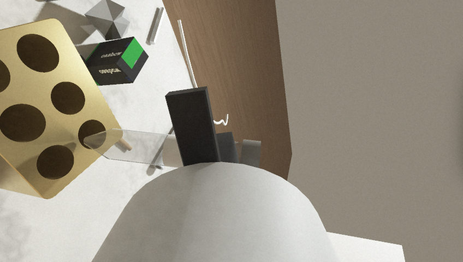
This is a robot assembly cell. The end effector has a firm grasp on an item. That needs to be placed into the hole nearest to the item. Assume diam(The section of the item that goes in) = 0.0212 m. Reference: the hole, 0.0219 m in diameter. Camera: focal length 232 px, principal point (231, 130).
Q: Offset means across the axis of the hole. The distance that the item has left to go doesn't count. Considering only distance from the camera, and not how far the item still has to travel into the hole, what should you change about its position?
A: Move it farther from the camera
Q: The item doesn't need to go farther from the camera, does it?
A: Yes, it does.
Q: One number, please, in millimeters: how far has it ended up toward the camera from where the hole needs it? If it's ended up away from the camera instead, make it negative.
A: +8.6 mm
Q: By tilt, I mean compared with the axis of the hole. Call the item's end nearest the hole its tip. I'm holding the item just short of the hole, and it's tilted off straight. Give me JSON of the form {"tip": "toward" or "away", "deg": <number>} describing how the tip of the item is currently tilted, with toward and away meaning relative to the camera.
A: {"tip": "toward", "deg": 18}
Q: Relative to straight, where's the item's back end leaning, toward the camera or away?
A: It's leaning away from the camera.
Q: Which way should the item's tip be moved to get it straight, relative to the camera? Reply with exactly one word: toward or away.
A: away
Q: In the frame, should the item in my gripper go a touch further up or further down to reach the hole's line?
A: up
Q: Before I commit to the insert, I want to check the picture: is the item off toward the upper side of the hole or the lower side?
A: It's off toward the lower side in the picture.
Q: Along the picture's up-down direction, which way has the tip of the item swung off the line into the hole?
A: Upward
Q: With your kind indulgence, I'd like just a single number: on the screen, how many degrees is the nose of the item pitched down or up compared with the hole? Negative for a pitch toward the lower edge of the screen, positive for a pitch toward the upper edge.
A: +4°
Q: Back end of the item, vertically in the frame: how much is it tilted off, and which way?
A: 4°, down
